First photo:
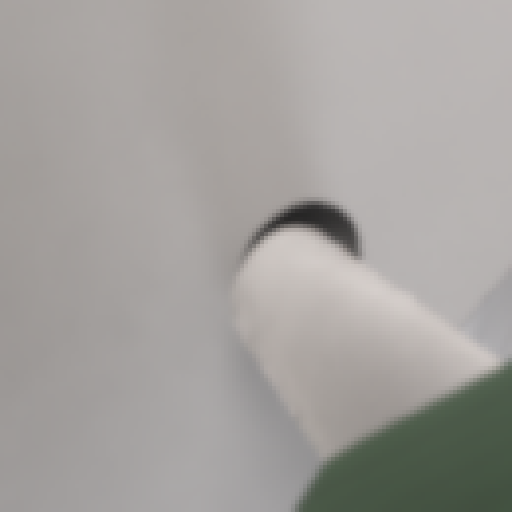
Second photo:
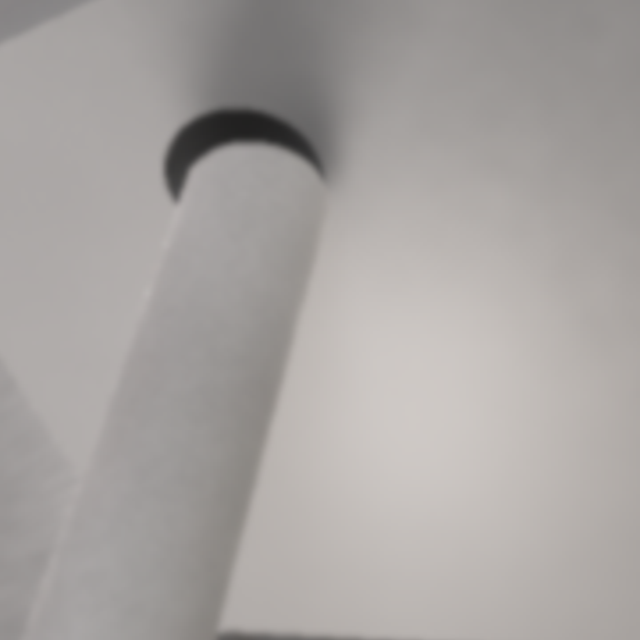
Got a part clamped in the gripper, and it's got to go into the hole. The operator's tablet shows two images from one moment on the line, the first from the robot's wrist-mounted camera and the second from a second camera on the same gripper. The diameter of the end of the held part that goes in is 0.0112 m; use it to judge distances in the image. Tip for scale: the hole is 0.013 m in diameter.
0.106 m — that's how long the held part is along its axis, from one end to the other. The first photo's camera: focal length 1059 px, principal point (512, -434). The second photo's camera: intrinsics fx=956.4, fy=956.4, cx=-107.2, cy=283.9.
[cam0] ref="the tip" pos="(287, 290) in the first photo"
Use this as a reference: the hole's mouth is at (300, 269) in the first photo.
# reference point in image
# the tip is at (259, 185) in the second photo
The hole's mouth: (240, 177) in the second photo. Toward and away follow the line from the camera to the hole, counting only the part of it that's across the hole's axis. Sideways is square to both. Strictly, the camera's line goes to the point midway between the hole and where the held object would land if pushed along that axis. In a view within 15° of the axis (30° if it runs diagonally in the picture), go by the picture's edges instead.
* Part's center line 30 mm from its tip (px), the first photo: (366, 371)
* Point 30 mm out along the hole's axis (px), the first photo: (407, 466)
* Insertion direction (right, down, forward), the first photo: [-0.45, 0.08, 0.89]
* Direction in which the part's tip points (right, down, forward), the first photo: [-0.38, 0.37, 0.85]
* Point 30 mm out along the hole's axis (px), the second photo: (125, 418)
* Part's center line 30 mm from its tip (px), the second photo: (156, 517)
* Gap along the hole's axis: 1.7 mm
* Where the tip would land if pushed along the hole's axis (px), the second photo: (263, 175)
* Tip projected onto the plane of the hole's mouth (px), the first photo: (283, 281)
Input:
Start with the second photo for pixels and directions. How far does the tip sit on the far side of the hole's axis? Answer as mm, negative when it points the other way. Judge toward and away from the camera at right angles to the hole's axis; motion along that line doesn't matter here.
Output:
-1.0
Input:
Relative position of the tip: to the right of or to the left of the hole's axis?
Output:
Right
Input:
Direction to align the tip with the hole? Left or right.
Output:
Left
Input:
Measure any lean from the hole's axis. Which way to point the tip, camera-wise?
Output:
Away from the camera.
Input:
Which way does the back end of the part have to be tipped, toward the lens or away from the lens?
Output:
Toward the lens
